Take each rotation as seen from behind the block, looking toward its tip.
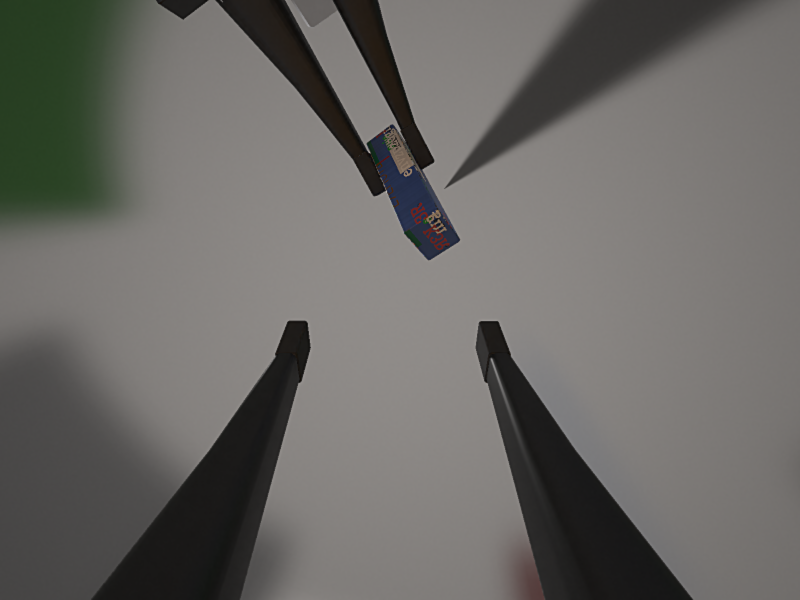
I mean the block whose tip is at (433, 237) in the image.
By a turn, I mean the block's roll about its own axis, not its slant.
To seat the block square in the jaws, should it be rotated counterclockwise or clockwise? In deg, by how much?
counterclockwise, 5.3°
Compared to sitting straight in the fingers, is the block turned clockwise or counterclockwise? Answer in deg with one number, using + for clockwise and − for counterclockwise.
+5.3
